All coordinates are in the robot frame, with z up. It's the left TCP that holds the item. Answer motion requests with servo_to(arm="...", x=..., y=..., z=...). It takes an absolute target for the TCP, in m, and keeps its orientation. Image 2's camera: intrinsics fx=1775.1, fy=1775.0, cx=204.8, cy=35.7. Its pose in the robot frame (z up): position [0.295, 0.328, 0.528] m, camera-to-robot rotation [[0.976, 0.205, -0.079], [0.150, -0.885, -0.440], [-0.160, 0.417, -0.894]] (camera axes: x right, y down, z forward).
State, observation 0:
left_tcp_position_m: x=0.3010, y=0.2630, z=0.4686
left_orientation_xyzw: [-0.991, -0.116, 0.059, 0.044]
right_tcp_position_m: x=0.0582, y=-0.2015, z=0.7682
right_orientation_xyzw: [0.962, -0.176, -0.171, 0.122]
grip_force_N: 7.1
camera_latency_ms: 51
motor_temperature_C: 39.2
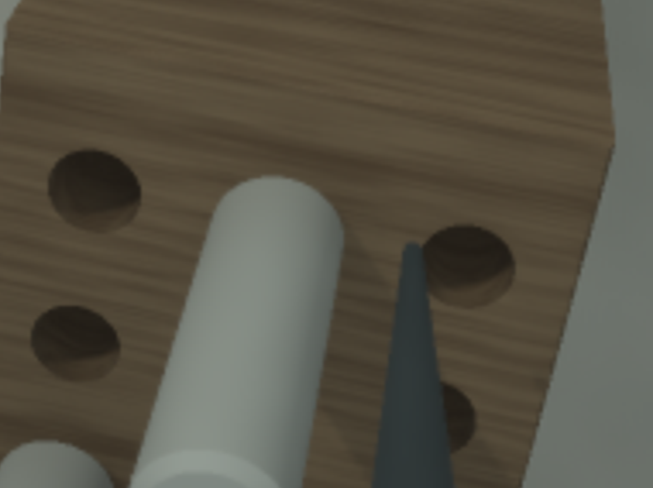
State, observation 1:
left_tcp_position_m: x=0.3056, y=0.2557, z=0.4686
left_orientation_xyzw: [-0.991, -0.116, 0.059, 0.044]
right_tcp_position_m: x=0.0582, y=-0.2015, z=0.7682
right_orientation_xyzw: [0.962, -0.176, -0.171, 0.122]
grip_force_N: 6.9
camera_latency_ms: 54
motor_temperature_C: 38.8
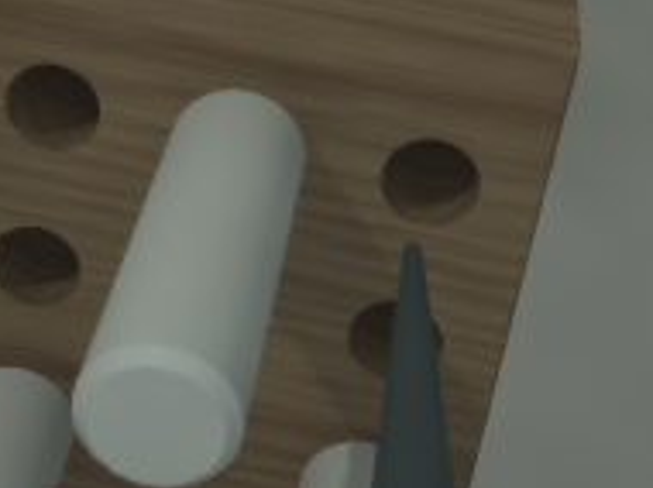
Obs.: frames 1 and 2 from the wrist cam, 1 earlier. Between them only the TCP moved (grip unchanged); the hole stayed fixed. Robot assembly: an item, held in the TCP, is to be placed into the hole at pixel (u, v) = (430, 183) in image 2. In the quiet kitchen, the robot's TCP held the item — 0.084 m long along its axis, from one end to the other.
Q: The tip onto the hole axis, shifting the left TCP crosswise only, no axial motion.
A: servo_to(arm="left", x=0.3064, y=0.2561, z=0.4686)
